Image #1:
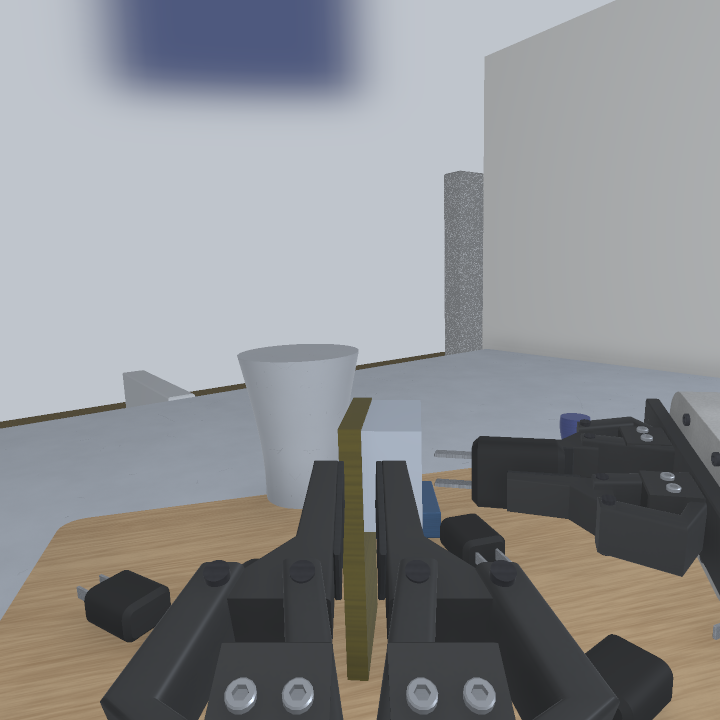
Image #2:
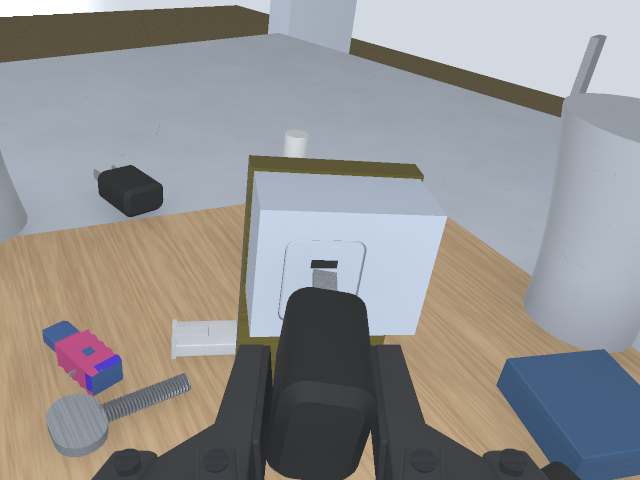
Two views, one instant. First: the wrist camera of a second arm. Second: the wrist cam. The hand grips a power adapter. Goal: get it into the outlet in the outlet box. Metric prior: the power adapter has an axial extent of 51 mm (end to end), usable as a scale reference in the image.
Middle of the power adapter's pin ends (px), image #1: [435, 467]
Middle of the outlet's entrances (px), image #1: [421, 469]
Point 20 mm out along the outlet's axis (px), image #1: [468, 469]
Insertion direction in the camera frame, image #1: [-0.99, 0.01, 0.11]
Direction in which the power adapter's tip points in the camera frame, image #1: [-0.96, -0.01, 0.27]
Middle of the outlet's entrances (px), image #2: [321, 282]
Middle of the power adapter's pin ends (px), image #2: [320, 291]
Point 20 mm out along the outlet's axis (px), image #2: [334, 329]
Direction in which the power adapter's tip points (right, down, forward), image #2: [0.00, -0.50, 0.86]
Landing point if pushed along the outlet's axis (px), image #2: [316, 279]
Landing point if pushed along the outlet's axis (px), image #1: [421, 467]

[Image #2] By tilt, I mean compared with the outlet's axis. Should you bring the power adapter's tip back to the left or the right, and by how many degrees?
The left, 9°

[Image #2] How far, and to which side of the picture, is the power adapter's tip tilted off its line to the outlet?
9° to the right

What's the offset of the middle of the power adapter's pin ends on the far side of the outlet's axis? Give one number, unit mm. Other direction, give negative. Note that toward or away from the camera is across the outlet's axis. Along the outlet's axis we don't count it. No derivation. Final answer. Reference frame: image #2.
-1.7

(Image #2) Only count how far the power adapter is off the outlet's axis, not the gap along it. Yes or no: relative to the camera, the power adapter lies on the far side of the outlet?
No

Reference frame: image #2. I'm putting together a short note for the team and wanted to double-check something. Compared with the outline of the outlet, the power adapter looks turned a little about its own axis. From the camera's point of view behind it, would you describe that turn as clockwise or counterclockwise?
Clockwise

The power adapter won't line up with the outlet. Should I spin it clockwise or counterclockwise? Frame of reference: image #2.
Spin it 4° counterclockwise.

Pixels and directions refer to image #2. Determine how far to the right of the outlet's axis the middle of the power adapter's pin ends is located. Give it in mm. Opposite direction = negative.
-1.0

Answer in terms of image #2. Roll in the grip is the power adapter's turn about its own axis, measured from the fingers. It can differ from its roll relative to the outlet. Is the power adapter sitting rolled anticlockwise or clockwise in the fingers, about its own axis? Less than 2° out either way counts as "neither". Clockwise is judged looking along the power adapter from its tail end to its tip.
Clockwise

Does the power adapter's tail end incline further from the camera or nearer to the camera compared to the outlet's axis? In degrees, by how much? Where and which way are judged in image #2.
Nearer, 4°
